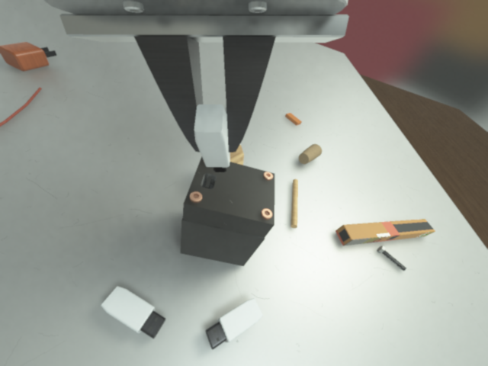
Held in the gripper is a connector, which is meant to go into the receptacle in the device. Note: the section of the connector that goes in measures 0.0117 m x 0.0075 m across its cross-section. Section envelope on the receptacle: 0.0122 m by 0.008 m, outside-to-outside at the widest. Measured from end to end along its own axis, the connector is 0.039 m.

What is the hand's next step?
Swing the connector's upper end 13° right and 21° to the far side, pivoting on its bottom. Turn it 8° clockwise, as seen from its upper end. Move the connector 5 mm left and 1 mm to the far side. Then push it straight in.

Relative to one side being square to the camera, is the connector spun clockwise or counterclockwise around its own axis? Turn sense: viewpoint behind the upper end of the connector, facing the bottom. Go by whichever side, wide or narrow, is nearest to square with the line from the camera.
clockwise
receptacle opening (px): [208, 180]
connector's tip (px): [220, 163]
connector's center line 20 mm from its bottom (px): [215, 144]
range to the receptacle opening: 12.6 cm
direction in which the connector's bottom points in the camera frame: [0.00, 0.35, 0.94]
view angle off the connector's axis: 27°
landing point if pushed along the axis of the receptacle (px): [215, 183]
